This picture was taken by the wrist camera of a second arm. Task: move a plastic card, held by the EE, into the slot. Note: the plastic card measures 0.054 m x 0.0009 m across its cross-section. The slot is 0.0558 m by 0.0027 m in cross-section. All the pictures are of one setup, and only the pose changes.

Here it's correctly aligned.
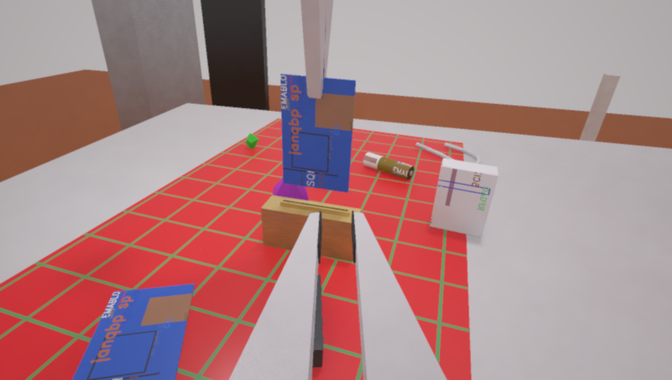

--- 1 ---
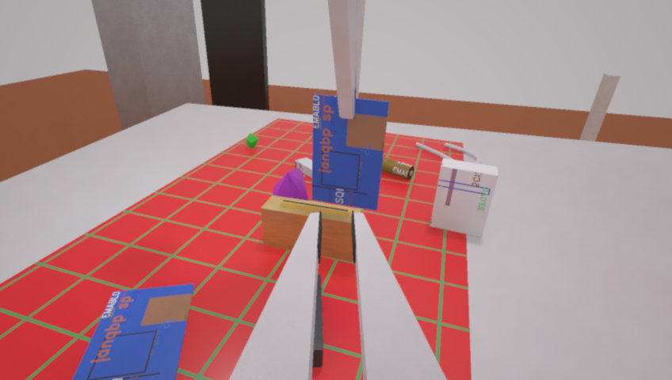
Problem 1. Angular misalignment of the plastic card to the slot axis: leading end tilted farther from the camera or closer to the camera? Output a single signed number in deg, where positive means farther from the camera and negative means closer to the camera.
0
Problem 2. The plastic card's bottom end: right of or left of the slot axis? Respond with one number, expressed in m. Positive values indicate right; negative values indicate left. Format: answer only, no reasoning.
+0.0234
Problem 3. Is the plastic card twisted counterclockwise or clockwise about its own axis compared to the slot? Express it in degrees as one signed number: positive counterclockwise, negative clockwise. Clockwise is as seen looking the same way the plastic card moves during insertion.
-2
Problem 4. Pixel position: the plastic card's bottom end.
(343, 205)
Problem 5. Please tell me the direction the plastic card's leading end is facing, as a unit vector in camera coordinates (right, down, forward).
[-0.04, 0.89, 0.46]
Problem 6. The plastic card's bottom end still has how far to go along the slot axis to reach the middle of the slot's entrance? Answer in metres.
0.0040 m

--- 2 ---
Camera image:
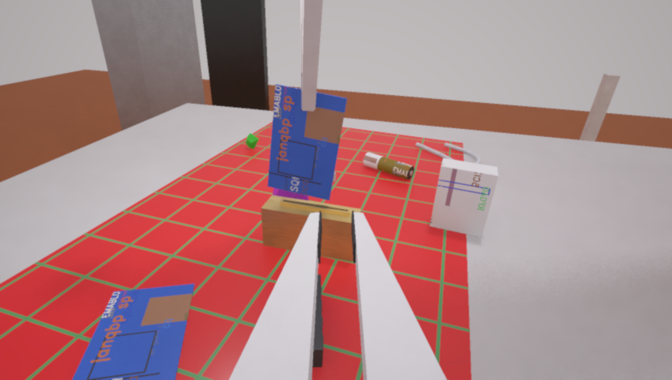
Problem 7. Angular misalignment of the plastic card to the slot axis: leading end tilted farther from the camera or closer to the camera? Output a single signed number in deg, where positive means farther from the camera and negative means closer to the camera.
+1
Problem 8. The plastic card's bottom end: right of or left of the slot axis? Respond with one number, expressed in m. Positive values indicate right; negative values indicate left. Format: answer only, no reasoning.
-0.0138
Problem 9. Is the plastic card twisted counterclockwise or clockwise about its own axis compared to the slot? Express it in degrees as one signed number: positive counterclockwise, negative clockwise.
+3
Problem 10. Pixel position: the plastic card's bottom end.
(298, 193)
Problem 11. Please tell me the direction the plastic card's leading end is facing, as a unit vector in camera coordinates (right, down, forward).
[-0.16, 0.88, 0.46]
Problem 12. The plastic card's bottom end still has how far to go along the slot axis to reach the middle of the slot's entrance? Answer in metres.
0.0046 m

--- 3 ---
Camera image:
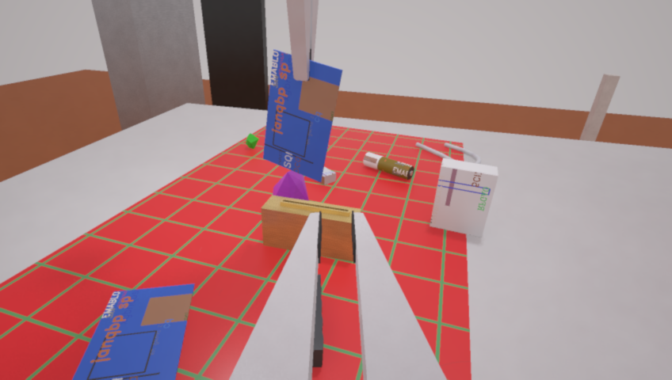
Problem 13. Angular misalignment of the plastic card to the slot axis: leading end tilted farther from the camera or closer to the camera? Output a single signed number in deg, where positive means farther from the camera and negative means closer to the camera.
+4
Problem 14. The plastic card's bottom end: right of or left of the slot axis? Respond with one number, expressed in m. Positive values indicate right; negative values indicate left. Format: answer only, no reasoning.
-0.0191
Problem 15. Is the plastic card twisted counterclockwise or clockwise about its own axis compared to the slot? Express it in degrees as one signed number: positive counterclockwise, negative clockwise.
-12
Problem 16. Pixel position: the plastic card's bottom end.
(291, 170)
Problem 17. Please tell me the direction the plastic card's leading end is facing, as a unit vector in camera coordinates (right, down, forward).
[-0.19, 0.85, 0.50]
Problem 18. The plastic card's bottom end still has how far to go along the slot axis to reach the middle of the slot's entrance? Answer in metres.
0.0285 m

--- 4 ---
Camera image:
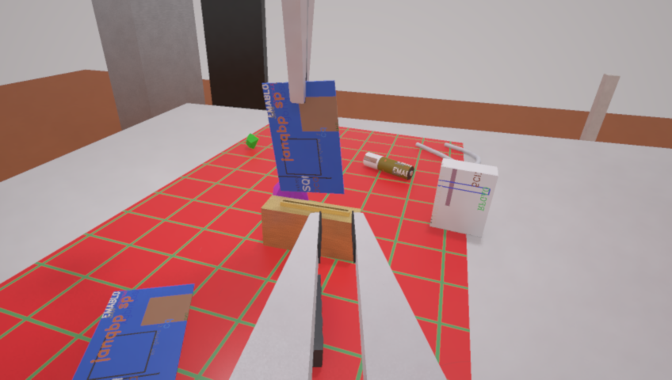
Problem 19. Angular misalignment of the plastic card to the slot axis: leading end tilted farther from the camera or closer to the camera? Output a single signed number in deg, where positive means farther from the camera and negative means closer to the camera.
-1
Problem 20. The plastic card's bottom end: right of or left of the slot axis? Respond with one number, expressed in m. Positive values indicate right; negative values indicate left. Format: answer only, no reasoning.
-0.0028
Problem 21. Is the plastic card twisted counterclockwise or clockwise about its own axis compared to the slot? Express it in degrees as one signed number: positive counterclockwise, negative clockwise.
-3
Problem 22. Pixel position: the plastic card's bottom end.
(311, 192)
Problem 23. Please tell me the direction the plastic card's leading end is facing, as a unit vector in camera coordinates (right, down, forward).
[0.09, 0.90, 0.44]
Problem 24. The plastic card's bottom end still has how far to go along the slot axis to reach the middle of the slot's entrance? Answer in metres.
0.0133 m

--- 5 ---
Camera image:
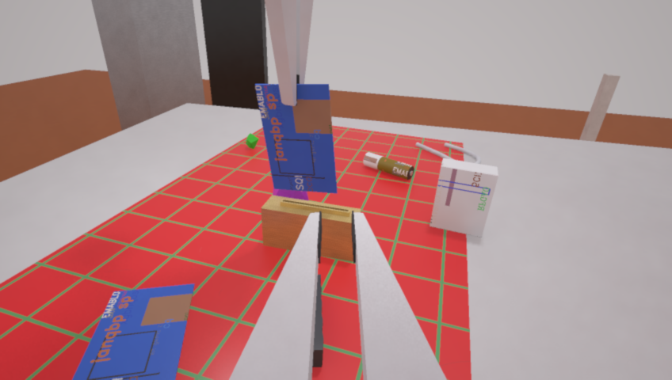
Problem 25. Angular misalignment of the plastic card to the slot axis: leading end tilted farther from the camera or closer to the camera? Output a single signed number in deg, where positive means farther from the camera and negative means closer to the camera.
+3
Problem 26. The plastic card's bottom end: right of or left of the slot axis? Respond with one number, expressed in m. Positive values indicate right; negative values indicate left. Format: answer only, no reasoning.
-0.0082
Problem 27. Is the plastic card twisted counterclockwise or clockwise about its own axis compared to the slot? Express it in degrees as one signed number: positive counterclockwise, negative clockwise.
-1
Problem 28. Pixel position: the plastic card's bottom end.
(305, 191)
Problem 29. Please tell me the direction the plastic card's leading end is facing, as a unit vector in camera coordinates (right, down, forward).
[0.07, 0.86, 0.51]
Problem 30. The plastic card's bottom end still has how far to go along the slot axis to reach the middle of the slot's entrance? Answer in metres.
0.0120 m

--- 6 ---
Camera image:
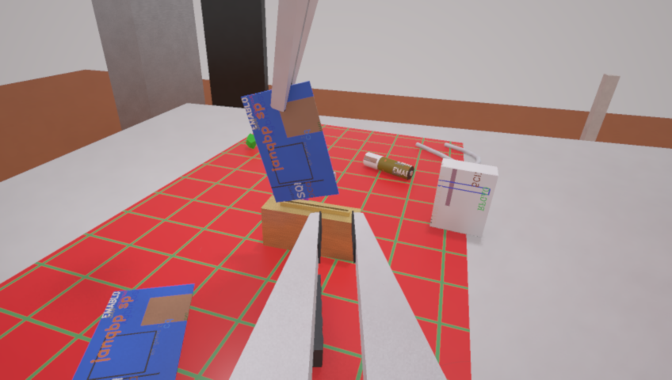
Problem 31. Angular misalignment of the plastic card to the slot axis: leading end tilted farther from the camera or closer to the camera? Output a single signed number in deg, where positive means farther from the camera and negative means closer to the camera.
-7
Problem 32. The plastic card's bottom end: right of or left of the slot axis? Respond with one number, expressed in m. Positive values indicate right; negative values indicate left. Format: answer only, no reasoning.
-0.0065
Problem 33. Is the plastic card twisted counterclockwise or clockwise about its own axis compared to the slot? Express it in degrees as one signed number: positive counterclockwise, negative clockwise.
0
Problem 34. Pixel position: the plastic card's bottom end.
(306, 198)
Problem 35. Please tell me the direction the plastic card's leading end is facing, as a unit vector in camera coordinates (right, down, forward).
[0.24, 0.91, 0.35]
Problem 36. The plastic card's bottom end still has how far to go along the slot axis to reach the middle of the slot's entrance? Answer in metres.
0.0102 m

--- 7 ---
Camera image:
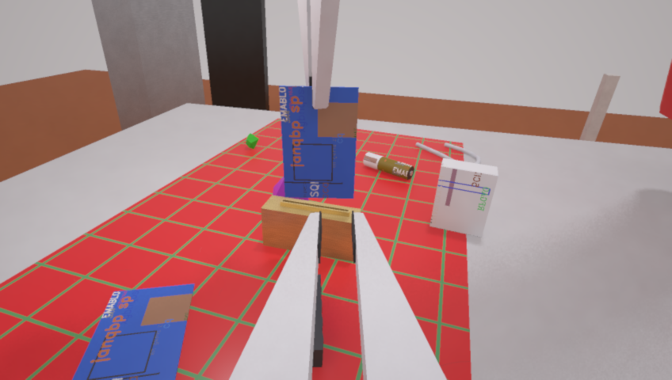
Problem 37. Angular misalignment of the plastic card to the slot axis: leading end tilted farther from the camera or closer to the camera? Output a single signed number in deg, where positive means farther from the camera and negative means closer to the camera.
0
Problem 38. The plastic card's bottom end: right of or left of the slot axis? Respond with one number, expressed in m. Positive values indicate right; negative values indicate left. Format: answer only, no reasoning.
+0.0034
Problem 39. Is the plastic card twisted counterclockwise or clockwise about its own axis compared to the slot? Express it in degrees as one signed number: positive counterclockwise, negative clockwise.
+13
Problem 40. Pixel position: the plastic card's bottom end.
(319, 197)
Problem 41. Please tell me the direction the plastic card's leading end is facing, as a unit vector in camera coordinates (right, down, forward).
[-0.02, 0.89, 0.46]
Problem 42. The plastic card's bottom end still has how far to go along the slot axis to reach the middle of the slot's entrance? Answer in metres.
0.0115 m
